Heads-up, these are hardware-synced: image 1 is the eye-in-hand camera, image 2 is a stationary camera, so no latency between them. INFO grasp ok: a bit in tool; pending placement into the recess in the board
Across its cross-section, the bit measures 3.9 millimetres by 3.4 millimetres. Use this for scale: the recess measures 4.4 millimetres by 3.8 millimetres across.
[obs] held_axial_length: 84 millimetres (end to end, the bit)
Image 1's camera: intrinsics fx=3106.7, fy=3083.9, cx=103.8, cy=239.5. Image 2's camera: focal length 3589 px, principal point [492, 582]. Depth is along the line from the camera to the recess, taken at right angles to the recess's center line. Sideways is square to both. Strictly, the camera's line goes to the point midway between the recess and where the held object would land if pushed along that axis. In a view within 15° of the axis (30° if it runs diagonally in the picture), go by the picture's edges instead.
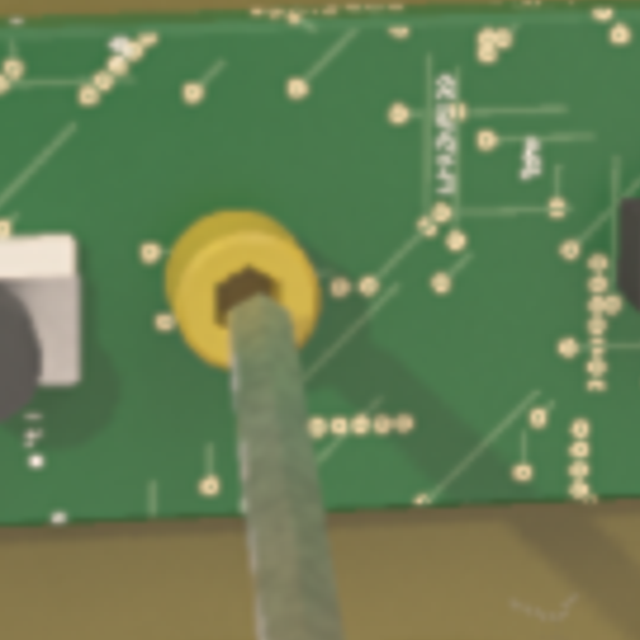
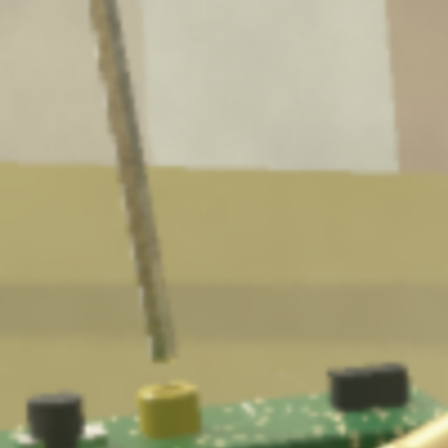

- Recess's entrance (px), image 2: [167, 389]
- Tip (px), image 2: [164, 359]
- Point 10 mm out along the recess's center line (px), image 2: [160, 313]
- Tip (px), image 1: [259, 325]
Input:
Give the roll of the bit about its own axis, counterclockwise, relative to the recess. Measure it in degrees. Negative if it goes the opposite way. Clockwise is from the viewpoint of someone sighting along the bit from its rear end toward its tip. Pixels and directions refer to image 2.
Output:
0
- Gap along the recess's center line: 4 mm
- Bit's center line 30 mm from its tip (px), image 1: [290, 561]
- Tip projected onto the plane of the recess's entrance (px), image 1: [249, 306]
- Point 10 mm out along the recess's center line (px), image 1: [275, 354]
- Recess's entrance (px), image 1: [249, 304]
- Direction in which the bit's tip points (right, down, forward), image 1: [0.00, -0.33, 0.94]
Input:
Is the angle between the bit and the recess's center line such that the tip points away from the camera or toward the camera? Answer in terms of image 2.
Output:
Away
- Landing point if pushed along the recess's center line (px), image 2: [167, 389]
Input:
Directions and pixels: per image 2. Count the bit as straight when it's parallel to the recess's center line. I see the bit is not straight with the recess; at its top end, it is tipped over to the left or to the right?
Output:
It is tipped to the left.
